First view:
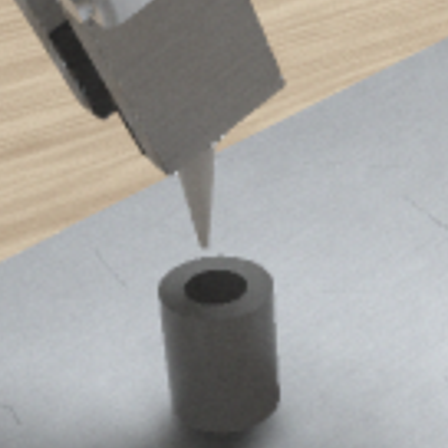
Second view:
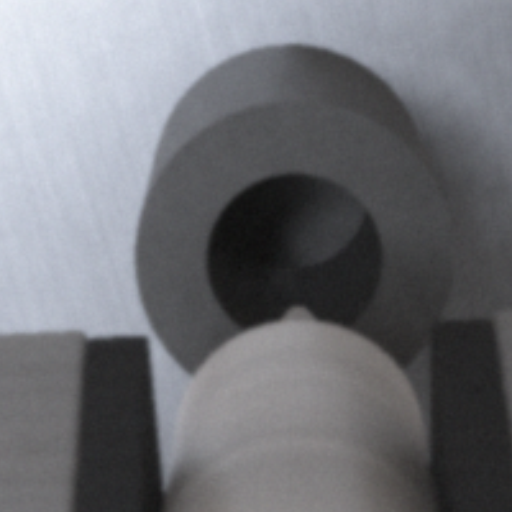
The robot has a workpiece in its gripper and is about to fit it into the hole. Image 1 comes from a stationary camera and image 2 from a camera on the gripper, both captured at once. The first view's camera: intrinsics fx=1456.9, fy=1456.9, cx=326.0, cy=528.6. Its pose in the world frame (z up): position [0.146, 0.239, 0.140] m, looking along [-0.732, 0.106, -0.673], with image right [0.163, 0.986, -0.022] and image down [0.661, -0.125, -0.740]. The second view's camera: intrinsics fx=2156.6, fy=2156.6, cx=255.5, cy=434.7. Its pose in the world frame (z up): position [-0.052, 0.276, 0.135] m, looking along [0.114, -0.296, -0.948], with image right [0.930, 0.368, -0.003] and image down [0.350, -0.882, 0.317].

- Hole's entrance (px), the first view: [215, 287]
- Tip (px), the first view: [204, 246]
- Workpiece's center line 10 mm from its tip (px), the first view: [197, 185]
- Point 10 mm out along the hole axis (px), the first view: [210, 228]
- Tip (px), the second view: [298, 319]
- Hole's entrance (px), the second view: [294, 260]
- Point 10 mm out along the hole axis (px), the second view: [297, 308]
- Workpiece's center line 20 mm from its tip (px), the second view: [299, 452]
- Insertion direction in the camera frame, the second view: [0.00, -0.32, 0.95]
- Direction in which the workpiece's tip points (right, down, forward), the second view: [0.02, -0.33, 0.94]
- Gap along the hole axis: 7 mm
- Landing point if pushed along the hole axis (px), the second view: [296, 283]
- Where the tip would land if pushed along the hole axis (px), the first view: [208, 289]
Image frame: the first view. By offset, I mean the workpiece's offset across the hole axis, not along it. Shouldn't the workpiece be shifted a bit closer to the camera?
No
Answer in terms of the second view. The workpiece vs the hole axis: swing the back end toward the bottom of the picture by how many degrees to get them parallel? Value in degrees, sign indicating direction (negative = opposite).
-1
